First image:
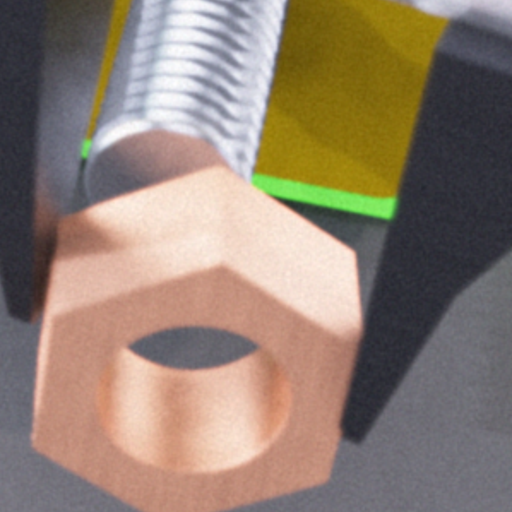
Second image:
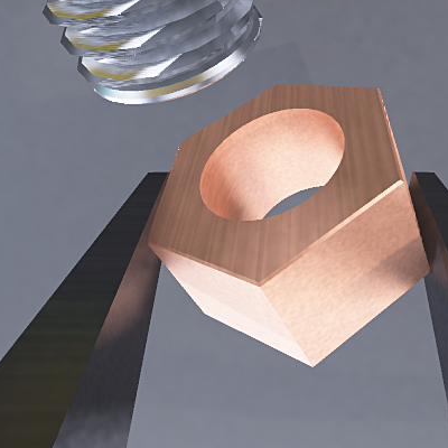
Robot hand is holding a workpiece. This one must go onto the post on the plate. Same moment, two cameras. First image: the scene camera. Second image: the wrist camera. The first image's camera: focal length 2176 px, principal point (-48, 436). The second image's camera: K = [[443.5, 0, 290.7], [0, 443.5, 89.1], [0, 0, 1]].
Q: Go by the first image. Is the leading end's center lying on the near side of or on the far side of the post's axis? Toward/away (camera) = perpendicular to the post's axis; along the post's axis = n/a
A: Near side
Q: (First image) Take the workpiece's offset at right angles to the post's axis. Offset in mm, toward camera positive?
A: 0.8 mm
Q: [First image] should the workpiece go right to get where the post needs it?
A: no
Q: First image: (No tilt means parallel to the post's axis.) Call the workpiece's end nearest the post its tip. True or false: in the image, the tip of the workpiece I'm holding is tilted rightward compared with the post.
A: False
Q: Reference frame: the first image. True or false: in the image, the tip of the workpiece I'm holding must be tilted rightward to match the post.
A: True
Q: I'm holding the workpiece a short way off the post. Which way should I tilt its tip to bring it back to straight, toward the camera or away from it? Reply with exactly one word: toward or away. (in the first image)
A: toward
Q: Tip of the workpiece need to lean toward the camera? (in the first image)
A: Yes
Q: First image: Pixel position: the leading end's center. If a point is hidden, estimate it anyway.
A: (192, 300)
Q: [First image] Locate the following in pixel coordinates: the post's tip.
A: (164, 189)
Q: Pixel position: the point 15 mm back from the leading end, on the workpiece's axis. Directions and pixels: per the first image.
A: (193, 388)
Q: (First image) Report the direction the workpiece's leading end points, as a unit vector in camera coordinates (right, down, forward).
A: [0.08, -0.67, 0.74]
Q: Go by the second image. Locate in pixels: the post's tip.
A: (178, 49)
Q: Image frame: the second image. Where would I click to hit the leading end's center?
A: (270, 157)
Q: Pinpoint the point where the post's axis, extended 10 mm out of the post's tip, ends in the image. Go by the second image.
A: (207, 115)
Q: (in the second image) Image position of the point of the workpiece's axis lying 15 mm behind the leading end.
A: (306, 228)
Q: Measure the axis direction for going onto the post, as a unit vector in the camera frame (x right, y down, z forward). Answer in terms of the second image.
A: [-0.21, -0.77, -0.61]
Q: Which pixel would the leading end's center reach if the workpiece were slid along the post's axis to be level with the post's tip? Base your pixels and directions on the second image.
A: (230, 42)
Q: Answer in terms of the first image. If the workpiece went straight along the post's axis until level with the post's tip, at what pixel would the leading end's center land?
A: (216, 196)
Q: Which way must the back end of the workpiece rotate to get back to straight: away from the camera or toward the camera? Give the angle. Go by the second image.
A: Away from the camera, 8°
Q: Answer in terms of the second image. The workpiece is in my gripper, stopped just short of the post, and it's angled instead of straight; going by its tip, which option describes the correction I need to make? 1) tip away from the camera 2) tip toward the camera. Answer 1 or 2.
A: 2
